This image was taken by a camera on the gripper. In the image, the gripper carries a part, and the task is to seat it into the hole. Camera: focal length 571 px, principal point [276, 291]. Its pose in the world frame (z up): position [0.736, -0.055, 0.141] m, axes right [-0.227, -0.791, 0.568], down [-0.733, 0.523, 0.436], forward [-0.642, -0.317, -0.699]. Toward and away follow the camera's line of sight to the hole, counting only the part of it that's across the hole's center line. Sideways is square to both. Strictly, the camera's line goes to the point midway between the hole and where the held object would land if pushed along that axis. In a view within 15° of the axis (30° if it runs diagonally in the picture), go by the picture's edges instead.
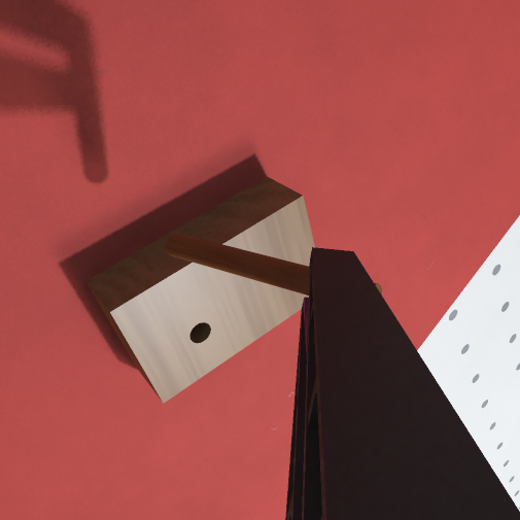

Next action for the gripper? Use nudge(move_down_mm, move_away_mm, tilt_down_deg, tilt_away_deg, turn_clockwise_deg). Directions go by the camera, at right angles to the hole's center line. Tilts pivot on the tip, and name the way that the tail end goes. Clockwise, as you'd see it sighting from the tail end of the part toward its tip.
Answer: nudge(12.1, 33.3, 18, -5, 0)

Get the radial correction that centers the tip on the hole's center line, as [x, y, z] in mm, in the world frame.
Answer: [-35.4, 1.4, 0.0]

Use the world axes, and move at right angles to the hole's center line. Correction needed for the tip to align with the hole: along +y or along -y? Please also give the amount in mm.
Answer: 1.4 mm +y

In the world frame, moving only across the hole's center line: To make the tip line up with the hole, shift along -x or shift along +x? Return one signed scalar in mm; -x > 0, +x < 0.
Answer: 35.4

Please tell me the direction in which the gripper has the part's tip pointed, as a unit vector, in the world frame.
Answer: [-0.01, 0.32, -0.95]
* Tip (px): [174, 244]
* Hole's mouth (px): [200, 332]
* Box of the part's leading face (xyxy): [166, 232, 183, 256]
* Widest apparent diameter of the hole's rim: 24 px
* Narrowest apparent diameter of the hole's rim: 17 px
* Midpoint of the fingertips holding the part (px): [326, 283]
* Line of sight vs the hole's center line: 43 degrees
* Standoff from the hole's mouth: 7.9 mm
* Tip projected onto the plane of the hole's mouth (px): [161, 232]
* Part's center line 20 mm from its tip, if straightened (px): [215, 279]
